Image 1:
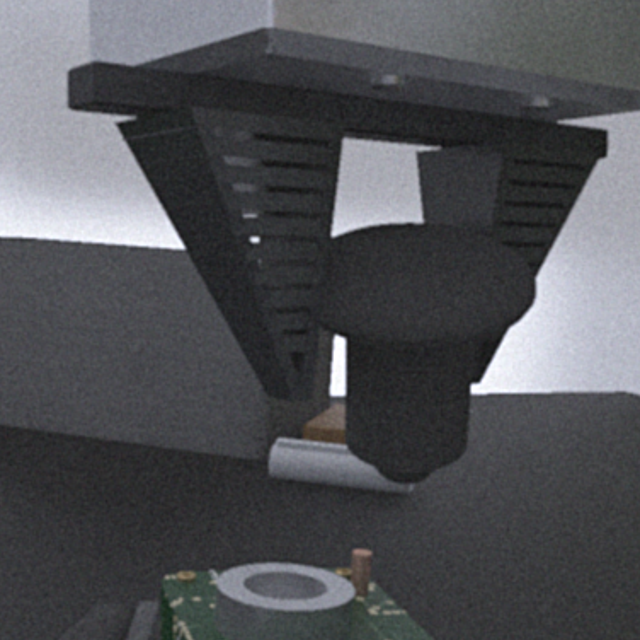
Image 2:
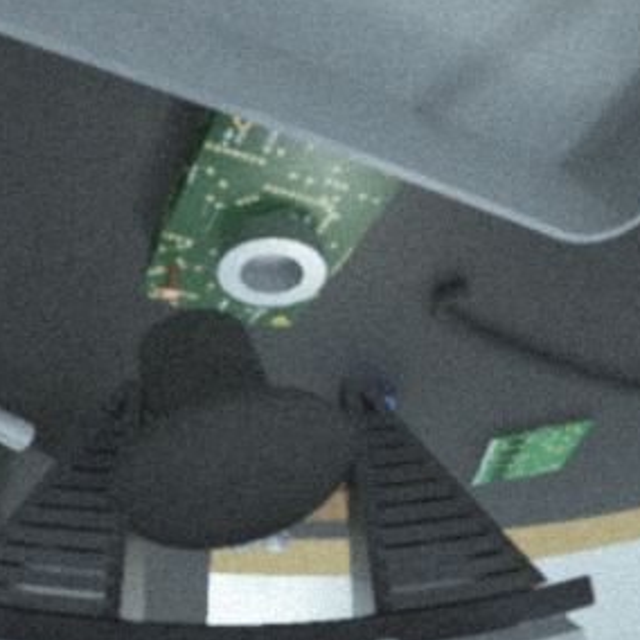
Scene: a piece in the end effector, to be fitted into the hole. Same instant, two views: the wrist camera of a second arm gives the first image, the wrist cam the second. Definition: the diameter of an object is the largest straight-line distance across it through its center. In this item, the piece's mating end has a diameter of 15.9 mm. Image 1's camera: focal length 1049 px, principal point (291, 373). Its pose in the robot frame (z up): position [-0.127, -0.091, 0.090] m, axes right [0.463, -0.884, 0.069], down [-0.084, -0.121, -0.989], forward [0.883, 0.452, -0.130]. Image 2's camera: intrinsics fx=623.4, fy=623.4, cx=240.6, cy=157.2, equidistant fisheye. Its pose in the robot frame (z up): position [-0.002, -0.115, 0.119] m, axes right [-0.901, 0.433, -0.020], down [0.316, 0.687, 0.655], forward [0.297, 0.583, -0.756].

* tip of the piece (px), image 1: (404, 469)
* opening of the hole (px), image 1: (285, 585)
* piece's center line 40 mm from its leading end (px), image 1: (411, 274)
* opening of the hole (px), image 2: (271, 274)
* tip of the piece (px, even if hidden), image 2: (187, 329)
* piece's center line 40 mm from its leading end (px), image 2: (237, 485)
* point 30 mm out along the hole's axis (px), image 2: (273, 382)
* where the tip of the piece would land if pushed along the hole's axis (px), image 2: (195, 244)
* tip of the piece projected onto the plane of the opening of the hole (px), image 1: (394, 588)
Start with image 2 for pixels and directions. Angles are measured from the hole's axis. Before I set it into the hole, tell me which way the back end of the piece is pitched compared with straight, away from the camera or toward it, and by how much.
Toward the camera by 15°
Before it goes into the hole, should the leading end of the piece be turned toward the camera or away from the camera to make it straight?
toward
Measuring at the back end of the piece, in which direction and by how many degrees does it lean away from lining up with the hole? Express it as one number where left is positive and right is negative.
-16°
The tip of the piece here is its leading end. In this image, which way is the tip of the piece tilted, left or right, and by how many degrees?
Left, 16 degrees
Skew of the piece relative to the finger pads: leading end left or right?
left
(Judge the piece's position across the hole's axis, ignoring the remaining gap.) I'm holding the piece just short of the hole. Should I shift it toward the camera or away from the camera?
I should shift it away from the camera.
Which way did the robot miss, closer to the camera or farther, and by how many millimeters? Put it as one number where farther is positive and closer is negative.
-10 mm
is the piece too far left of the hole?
yes
